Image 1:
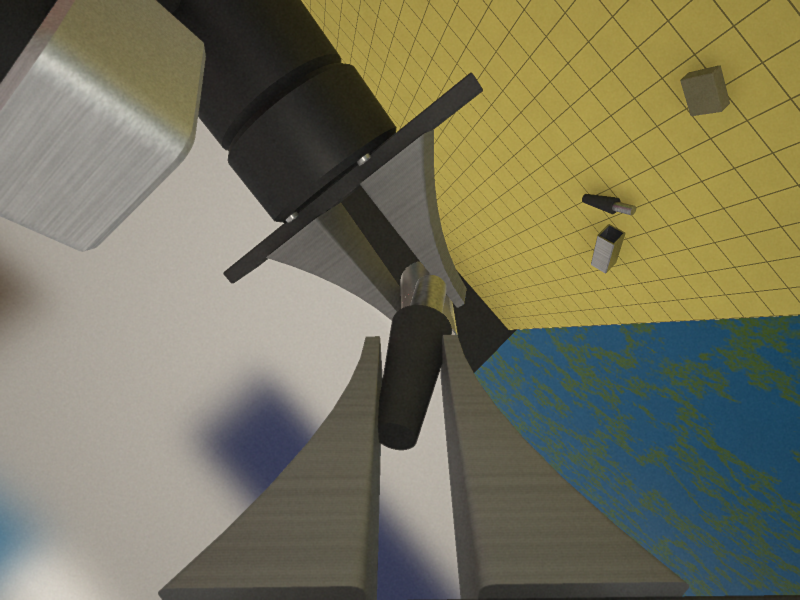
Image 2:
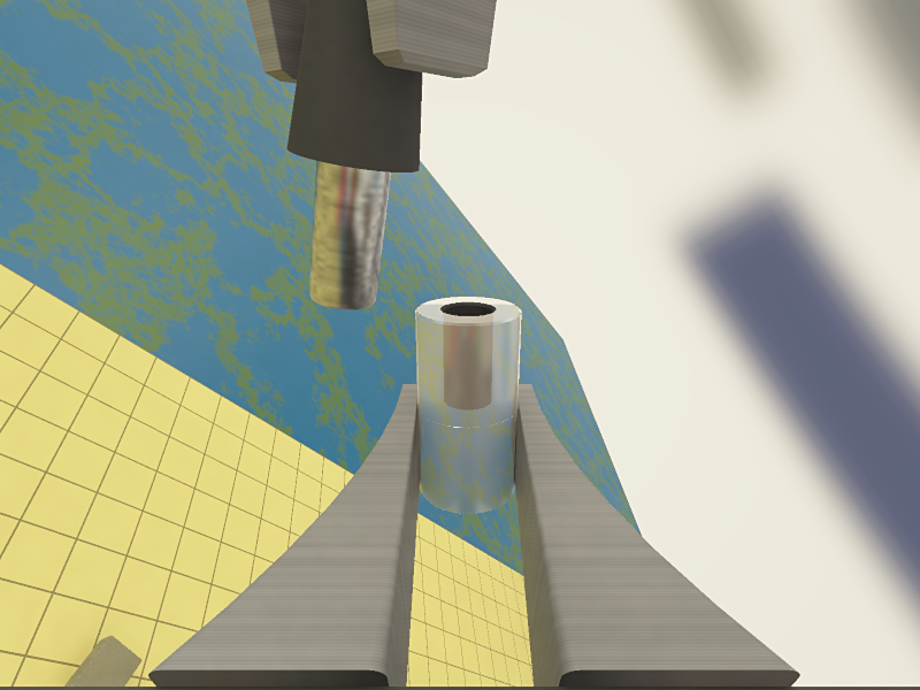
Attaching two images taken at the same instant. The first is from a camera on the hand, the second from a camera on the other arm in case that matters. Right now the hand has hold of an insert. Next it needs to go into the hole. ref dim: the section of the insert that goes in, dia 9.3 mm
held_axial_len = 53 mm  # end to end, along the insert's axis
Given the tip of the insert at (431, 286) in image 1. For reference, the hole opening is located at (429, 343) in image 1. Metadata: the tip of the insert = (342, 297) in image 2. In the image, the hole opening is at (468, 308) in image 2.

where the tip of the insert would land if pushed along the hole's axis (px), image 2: (346, 352)
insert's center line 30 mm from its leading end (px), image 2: (363, 60)
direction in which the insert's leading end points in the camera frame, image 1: [0.20, -0.61, 0.77]
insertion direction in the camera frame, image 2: [0.00, 0.95, 0.32]
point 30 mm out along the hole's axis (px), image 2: (469, 140)
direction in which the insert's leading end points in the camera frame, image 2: [-0.17, 0.90, 0.41]

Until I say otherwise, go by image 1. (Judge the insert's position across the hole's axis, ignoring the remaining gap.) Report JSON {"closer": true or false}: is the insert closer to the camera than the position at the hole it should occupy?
{"closer": true}

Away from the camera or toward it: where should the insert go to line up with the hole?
Away from it

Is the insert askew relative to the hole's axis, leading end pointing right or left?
right

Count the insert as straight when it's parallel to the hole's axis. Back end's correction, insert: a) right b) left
a
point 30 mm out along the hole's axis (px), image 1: (435, 411)
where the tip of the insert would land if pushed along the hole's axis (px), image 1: (429, 271)
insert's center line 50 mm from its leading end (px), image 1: (398, 424)
